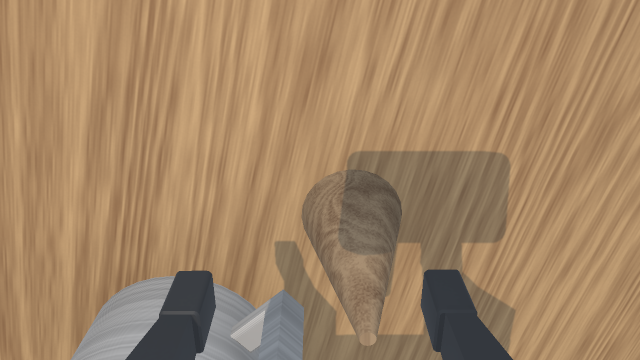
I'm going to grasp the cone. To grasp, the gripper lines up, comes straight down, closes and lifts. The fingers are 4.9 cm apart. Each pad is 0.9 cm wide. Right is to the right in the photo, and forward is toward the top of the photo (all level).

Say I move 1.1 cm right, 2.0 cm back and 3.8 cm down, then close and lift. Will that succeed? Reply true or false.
true

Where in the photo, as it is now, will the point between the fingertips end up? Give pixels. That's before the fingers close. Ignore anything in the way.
(352, 266)

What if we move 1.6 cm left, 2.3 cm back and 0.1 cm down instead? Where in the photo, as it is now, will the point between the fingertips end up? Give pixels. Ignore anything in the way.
(255, 358)

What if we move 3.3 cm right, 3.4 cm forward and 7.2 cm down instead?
(415, 74)

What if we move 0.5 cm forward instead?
(318, 270)
